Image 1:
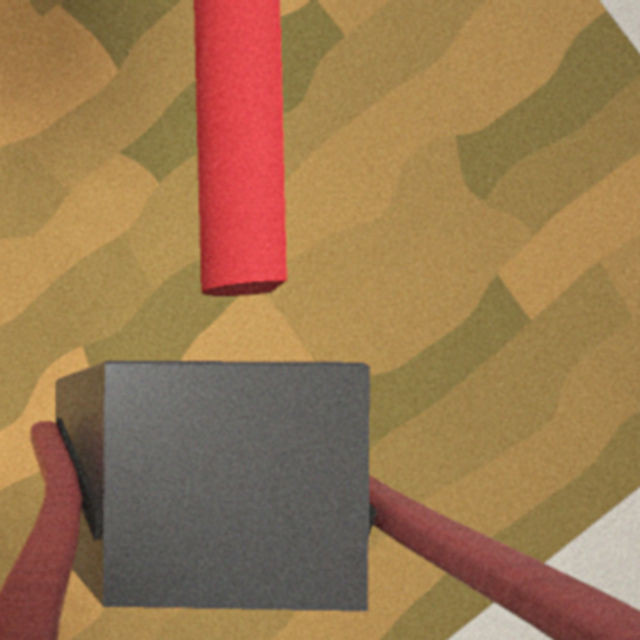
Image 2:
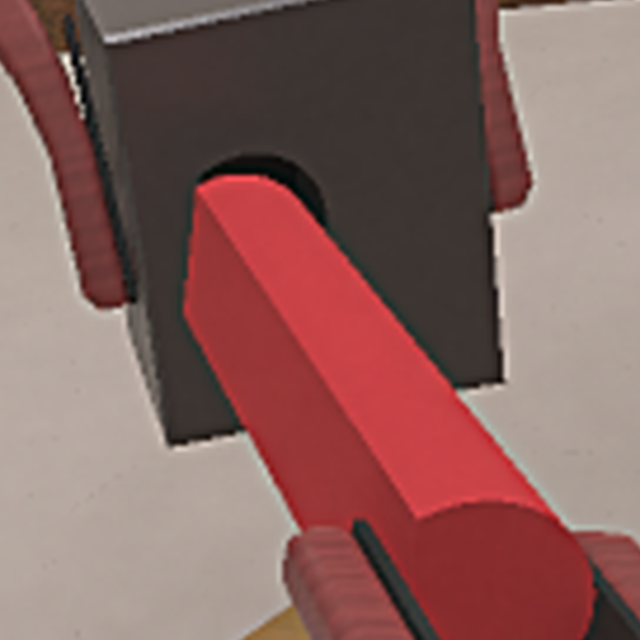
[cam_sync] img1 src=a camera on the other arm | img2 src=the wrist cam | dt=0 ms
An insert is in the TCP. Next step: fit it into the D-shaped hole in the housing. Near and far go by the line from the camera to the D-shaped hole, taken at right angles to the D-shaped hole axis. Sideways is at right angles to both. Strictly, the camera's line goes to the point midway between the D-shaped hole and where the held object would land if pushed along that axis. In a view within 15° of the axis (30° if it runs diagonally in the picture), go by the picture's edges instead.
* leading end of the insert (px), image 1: (250, 289)
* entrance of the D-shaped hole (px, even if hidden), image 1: (220, 371)
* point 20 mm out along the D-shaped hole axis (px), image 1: (221, 255)
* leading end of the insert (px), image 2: (234, 252)
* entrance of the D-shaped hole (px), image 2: (251, 227)
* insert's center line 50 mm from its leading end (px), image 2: (372, 460)
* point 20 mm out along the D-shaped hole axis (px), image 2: (288, 292)
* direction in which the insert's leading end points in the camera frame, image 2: [-0.02, -0.42, 0.91]
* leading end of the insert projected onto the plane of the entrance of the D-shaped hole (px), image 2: (212, 209)
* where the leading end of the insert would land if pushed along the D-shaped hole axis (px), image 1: (249, 370)
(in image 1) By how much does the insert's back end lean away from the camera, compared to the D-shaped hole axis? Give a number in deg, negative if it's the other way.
-1
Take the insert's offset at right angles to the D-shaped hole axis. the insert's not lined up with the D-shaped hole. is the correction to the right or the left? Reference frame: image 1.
to the left
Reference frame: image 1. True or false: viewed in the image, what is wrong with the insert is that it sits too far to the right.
True
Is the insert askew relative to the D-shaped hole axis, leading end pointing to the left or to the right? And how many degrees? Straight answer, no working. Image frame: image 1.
right, 2°
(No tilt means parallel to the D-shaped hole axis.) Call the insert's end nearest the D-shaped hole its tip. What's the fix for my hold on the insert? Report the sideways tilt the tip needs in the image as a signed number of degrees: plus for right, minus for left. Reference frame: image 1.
-2°
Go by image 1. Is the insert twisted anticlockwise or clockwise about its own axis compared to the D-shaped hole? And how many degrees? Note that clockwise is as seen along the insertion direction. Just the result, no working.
clockwise, 14°
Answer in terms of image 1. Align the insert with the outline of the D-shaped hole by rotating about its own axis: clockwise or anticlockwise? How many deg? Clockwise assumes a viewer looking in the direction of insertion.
anticlockwise, 14°
